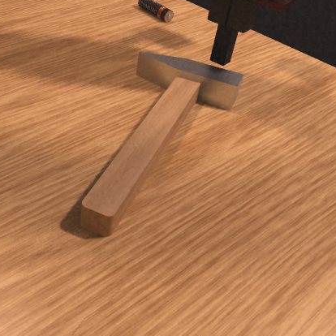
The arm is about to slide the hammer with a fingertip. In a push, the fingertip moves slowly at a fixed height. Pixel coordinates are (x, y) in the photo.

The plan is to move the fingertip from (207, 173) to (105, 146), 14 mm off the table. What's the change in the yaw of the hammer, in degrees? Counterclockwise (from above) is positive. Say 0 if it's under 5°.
-18
